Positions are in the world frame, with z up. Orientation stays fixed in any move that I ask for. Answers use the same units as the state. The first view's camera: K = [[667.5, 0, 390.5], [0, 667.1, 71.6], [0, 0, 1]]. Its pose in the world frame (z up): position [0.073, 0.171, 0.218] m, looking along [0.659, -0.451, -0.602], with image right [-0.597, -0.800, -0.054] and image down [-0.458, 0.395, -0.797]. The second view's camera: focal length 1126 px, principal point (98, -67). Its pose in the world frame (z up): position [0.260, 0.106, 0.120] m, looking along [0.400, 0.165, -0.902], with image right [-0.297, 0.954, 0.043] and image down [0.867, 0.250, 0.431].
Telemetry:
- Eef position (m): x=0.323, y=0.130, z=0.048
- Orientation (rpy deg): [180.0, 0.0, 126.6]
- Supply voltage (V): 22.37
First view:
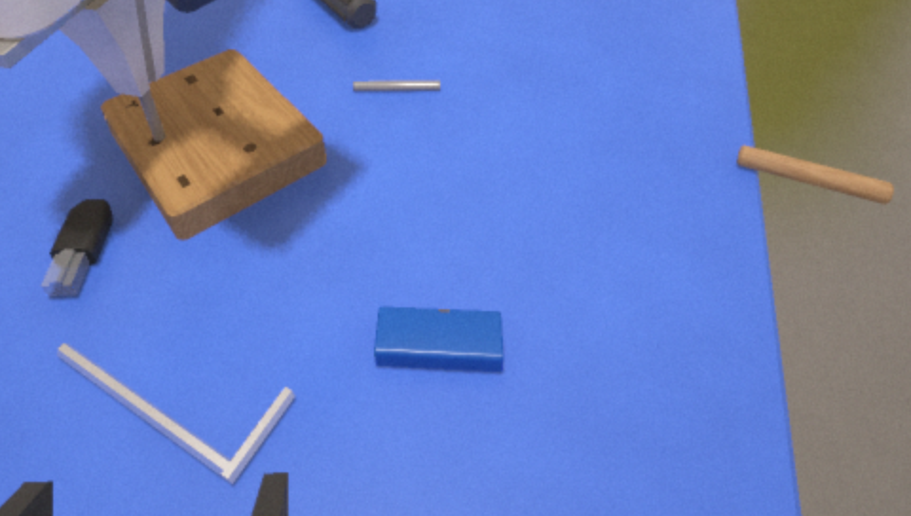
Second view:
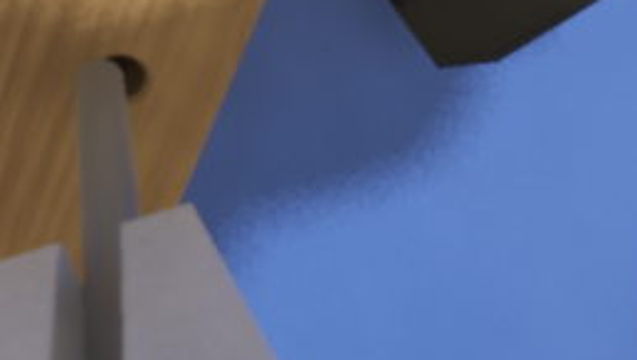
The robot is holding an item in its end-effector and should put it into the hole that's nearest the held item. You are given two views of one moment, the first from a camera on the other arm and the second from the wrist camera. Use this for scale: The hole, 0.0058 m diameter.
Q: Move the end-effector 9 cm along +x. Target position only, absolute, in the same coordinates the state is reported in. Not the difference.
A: x=0.413, y=0.130, z=0.048
